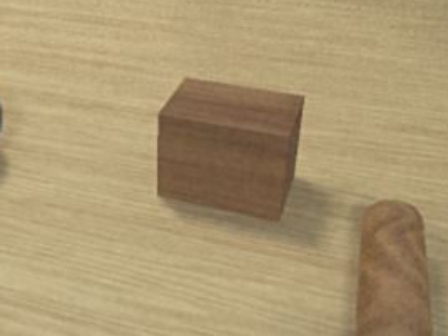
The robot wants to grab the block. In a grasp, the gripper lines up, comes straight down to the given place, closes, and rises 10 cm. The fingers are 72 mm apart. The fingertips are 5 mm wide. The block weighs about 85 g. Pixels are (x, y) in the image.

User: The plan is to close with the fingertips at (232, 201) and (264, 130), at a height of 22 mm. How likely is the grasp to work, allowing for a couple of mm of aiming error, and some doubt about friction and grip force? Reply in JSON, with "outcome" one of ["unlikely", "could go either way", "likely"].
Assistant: {"outcome": "likely"}
